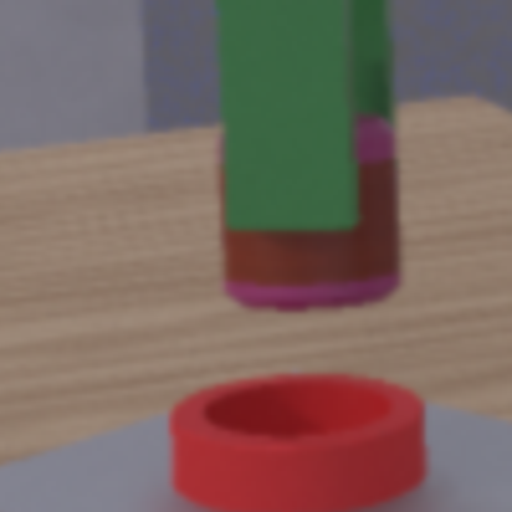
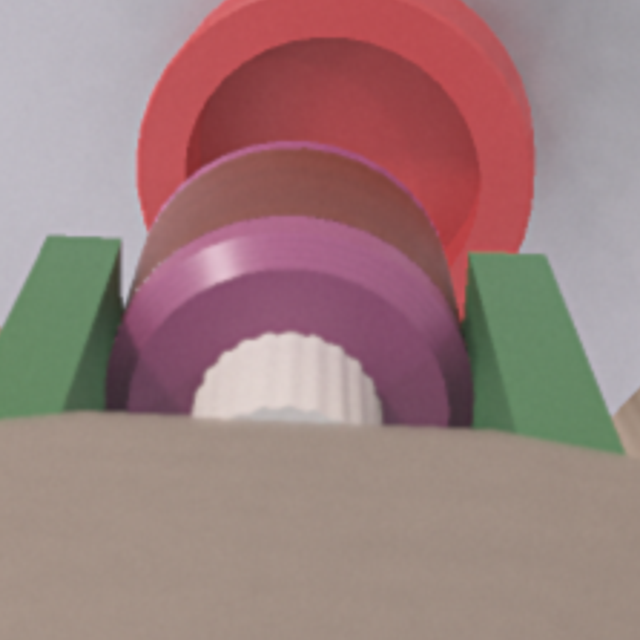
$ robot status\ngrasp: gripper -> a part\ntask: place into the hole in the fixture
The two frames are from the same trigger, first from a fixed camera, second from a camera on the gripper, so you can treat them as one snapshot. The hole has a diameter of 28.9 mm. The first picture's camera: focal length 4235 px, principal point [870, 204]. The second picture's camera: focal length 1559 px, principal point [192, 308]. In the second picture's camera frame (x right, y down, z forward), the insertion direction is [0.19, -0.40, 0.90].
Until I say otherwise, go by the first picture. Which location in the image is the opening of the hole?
[297, 408]
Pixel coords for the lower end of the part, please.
[314, 299]
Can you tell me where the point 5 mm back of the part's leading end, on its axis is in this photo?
[312, 267]
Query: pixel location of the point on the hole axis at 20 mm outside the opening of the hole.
[293, 283]
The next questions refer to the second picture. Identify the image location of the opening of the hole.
[329, 183]
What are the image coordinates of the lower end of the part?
[292, 284]
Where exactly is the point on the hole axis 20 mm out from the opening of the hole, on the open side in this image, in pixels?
[302, 259]
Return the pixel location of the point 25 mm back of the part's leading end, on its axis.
[287, 405]
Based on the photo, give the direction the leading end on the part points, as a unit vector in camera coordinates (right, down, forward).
[0.07, -0.37, 0.93]
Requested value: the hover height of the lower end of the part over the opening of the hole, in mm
18 mm
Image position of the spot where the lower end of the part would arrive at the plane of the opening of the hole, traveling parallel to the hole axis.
[317, 214]
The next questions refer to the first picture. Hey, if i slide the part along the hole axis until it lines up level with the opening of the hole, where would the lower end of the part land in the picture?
[317, 411]
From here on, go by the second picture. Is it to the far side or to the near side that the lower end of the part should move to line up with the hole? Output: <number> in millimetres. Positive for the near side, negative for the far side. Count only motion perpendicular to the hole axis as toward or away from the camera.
3
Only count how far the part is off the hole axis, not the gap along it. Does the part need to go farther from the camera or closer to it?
Closer to the camera, by 3 mm.
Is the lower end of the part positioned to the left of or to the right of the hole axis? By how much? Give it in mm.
0 mm
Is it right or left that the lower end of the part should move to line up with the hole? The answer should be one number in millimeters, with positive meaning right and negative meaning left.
0
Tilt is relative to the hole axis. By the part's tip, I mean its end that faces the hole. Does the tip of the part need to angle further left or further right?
Further right
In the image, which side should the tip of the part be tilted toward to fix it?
Right
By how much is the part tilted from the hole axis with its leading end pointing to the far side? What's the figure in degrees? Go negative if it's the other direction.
4
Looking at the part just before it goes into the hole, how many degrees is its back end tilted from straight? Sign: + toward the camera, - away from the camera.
+4°
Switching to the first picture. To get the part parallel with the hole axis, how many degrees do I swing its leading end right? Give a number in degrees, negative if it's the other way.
-1
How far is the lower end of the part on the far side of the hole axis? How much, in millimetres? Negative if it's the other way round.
-2
